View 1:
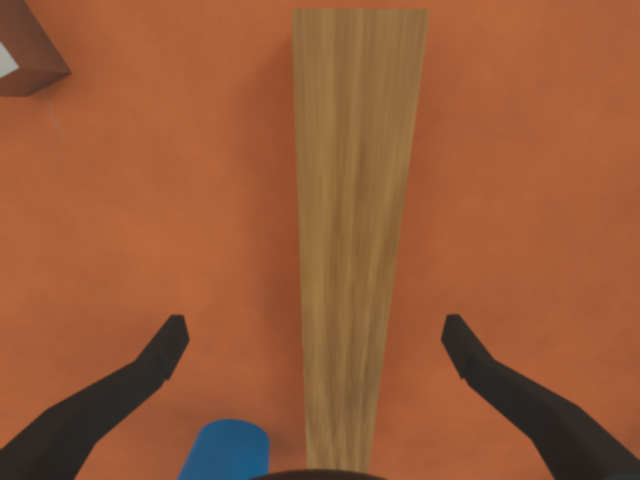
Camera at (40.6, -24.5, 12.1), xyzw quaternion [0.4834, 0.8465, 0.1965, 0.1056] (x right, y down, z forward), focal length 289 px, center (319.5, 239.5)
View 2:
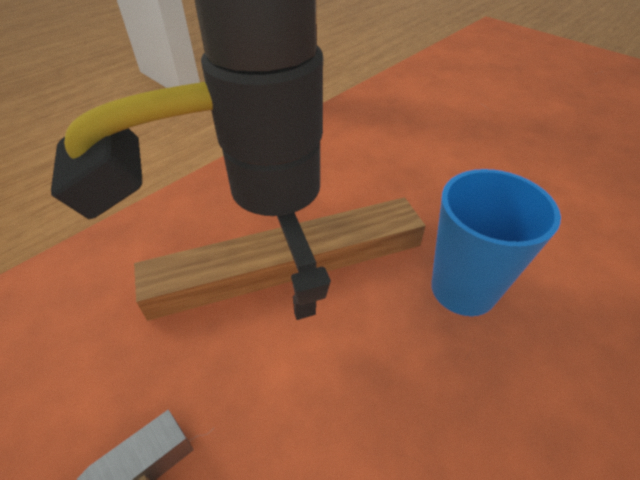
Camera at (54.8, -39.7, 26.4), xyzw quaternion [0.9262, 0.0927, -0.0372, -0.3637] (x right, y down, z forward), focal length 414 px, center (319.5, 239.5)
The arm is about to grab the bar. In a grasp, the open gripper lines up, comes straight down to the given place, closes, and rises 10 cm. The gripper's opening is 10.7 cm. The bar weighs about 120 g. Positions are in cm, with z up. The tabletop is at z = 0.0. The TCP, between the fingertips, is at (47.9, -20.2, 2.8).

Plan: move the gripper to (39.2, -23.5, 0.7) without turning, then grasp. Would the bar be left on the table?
No.

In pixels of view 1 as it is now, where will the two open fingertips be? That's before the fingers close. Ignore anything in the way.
(205, 76) and (514, 79)

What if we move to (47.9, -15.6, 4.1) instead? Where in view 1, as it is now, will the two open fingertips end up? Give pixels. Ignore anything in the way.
(282, 393) and (539, 392)

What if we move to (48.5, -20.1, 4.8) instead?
(161, 377) and (456, 376)
